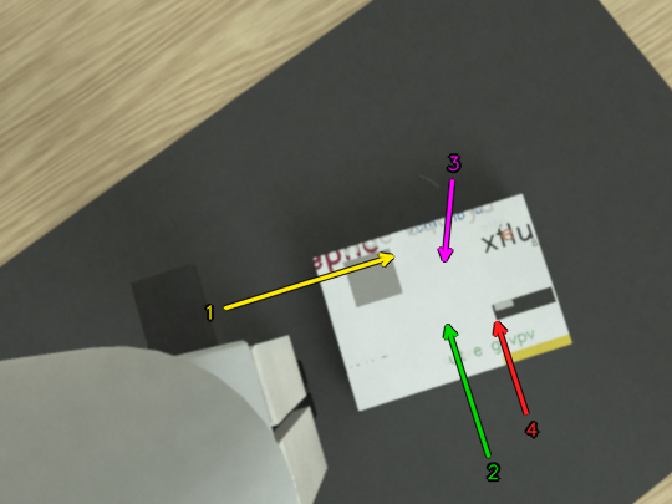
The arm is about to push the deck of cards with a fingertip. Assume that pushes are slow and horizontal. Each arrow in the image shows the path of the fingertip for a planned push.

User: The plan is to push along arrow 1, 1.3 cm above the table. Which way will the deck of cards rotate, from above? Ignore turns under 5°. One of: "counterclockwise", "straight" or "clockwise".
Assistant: clockwise
